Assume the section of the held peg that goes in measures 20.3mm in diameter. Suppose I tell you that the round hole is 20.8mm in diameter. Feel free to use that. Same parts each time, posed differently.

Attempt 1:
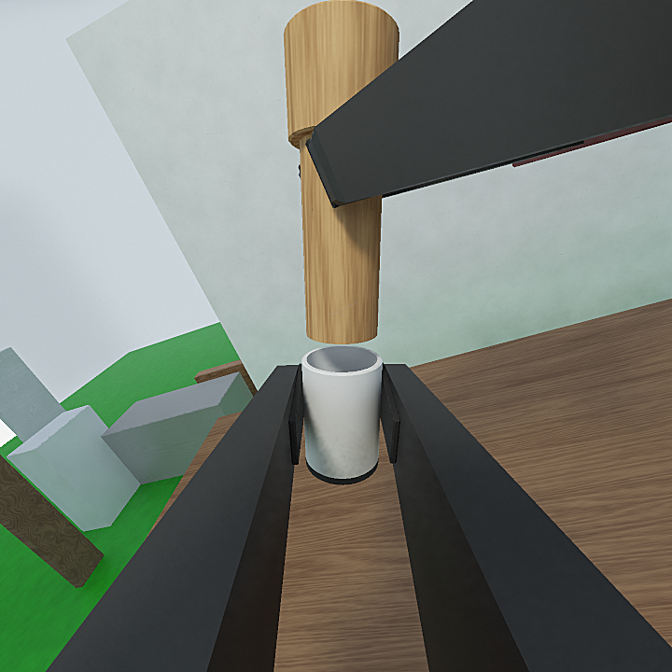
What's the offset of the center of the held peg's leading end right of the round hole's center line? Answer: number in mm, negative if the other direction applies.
0

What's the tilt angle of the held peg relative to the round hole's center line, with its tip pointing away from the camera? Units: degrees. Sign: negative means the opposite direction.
0.0
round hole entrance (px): [341, 358]
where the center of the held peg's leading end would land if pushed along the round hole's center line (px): [341, 358]
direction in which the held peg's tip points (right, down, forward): [0.01, 0.95, 0.30]

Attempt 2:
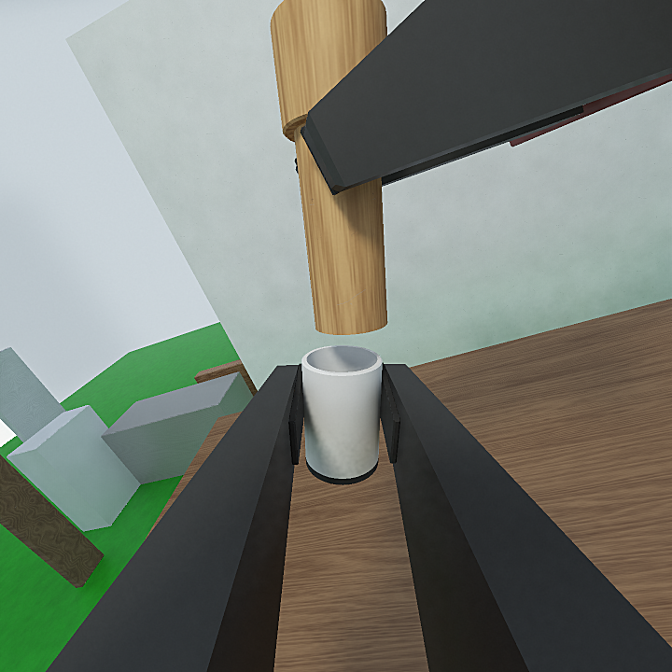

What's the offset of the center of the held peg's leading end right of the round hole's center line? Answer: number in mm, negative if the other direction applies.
3

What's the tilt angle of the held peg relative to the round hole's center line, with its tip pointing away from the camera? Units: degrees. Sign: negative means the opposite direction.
-0.5
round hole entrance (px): [341, 358]
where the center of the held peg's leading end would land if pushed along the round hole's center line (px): [350, 358]
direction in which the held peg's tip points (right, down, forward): [0.09, 0.95, 0.29]

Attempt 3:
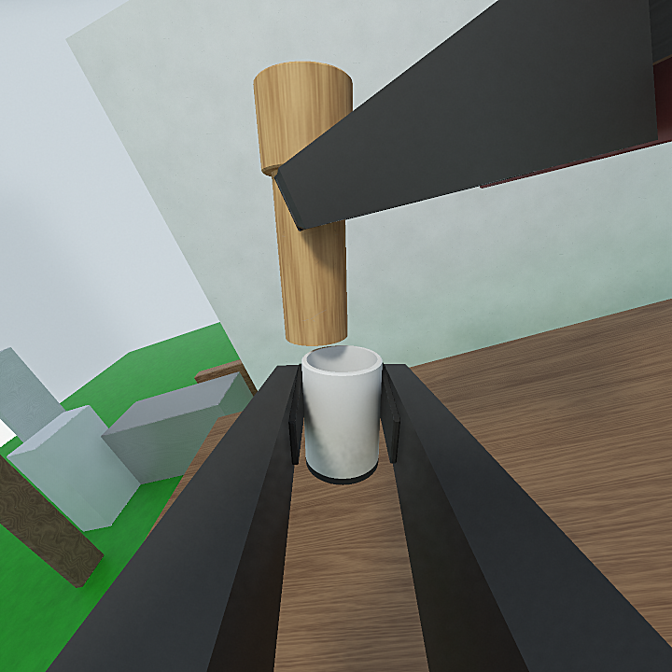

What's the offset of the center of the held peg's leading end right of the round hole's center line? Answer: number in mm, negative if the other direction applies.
-8

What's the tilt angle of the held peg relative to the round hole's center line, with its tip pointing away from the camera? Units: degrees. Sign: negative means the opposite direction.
1.2
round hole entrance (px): [341, 358]
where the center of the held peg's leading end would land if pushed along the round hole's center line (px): [317, 344]
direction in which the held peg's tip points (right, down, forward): [0.03, 0.95, 0.32]

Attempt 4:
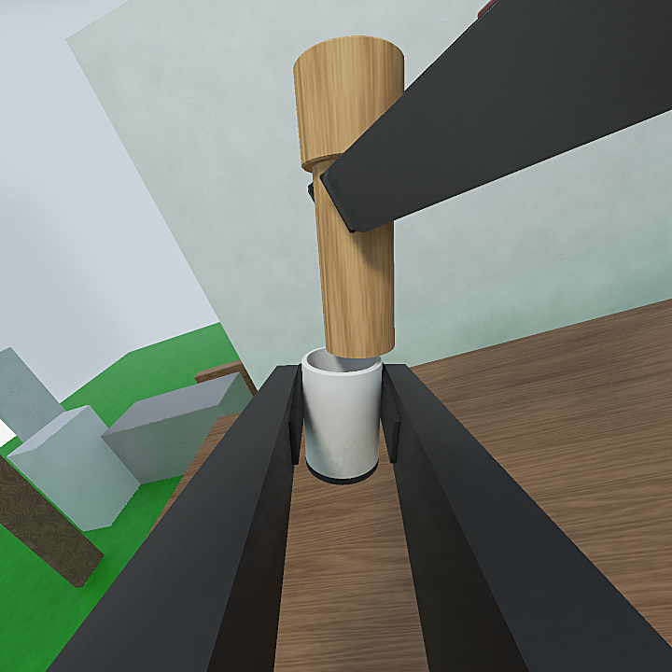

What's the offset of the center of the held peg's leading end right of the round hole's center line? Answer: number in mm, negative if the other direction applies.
5

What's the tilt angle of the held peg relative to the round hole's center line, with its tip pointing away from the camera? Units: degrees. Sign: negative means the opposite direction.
0.6
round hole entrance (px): [341, 358]
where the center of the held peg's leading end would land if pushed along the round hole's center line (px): [359, 355]
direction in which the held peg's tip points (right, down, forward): [0.06, 0.95, 0.31]

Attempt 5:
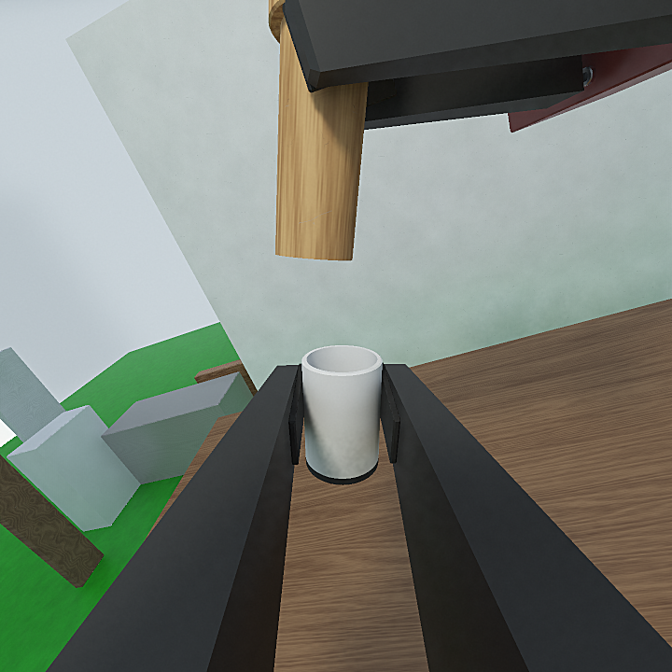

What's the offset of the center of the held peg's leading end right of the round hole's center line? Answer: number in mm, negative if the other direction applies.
-7

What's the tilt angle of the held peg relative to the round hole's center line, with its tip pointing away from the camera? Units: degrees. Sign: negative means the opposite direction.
-1.0
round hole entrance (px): [341, 358]
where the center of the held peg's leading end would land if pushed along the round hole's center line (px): [316, 359]
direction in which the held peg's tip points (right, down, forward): [-0.08, 0.96, 0.28]

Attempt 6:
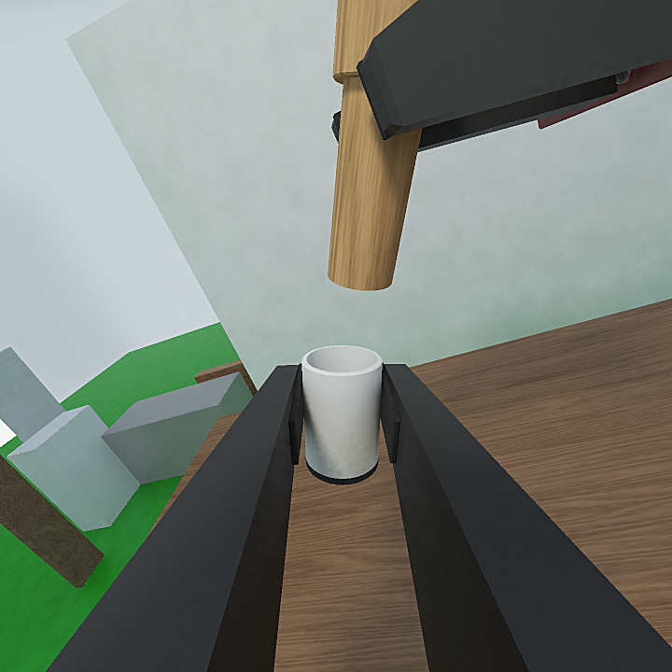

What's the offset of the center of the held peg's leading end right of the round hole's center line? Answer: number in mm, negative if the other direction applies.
5

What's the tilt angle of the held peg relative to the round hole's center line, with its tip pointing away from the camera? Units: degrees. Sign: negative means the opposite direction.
14.0
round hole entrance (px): [341, 358]
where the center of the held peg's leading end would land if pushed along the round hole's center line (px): [358, 343]
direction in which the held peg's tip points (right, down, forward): [-0.09, 0.85, 0.52]
